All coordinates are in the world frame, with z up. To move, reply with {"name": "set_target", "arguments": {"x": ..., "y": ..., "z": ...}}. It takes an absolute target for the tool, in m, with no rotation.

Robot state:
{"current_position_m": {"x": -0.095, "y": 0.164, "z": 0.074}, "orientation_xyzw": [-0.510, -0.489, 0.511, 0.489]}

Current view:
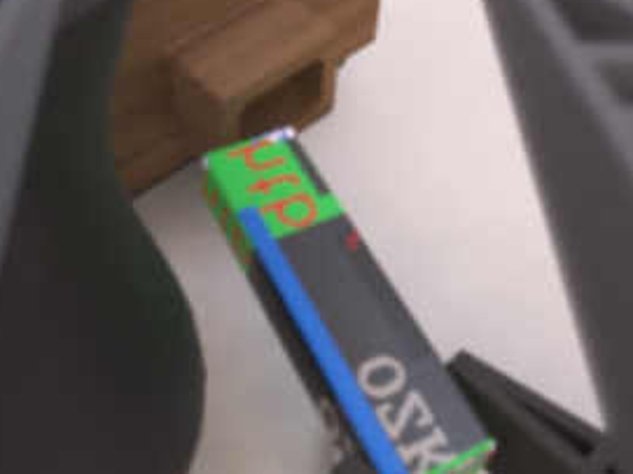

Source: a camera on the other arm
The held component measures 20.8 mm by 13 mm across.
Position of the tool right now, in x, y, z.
{"x": -0.095, "y": 0.164, "z": 0.074}
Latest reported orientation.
[-0.510, -0.489, 0.511, 0.489]
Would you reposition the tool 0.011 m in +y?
{"name": "set_target", "arguments": {"x": -0.095, "y": 0.175, "z": 0.074}}
